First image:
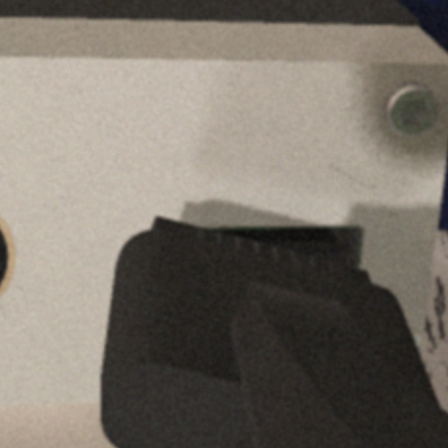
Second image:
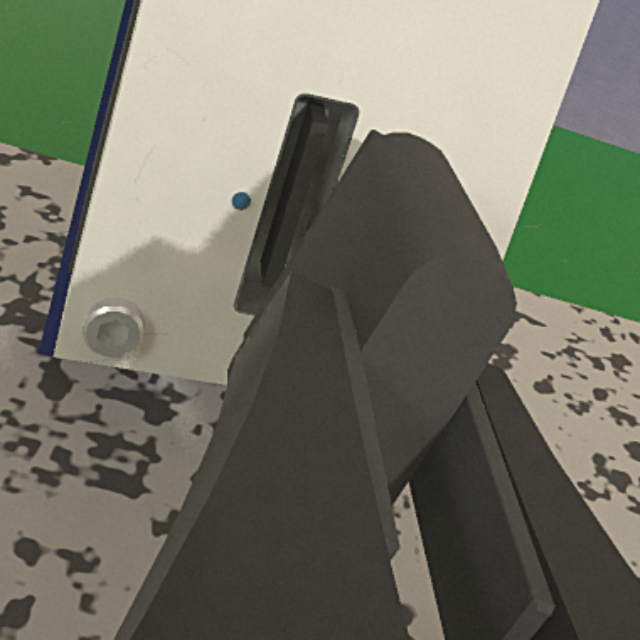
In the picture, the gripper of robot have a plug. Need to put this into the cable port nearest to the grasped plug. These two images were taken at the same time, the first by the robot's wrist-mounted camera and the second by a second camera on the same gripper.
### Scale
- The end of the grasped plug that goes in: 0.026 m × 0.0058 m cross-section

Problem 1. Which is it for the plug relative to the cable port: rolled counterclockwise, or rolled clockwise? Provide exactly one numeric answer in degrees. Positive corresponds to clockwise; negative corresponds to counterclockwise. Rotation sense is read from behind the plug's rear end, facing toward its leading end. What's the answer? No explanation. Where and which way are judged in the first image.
15.1
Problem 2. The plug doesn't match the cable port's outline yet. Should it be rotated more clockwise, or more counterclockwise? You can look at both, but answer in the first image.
It should be rotated more counterclockwise.
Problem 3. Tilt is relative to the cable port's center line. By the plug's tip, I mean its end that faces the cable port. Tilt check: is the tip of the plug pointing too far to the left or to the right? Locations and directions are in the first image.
right
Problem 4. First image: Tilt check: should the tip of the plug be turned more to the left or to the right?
left
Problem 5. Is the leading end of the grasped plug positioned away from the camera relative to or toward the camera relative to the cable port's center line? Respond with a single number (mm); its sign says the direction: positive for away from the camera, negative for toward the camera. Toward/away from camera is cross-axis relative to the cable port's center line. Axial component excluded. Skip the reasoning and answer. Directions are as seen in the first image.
-3.0
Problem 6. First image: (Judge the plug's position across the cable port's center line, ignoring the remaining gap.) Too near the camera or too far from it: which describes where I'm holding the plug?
Too near the camera.
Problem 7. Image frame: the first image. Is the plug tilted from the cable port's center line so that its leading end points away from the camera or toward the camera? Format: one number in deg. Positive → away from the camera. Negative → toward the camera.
1.1
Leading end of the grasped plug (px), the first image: [256, 263]
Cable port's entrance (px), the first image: [255, 251]
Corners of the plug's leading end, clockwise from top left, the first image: [155, 213], [369, 269], [352, 311], [140, 257]
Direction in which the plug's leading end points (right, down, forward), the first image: [-0.09, -0.32, 0.94]
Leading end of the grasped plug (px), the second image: [329, 244]
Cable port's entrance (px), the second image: [295, 211]
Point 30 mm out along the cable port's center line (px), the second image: [319, 383]
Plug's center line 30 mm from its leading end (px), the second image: [374, 421]
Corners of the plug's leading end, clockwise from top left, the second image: [371, 127], [419, 152], [289, 356], [241, 335]
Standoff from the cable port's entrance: 8.1 mm
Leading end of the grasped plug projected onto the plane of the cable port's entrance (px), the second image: [322, 207]
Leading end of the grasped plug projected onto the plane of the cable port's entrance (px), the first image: [247, 231]
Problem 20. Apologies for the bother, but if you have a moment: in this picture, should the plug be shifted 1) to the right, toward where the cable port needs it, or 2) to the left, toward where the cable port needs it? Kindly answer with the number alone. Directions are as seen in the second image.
2
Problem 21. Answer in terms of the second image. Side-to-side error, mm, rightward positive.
3.0 mm
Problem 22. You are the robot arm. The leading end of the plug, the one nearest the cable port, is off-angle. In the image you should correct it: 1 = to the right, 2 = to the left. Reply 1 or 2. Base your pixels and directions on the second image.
1
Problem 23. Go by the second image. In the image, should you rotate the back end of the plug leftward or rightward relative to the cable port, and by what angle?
Leftward, 1.5°
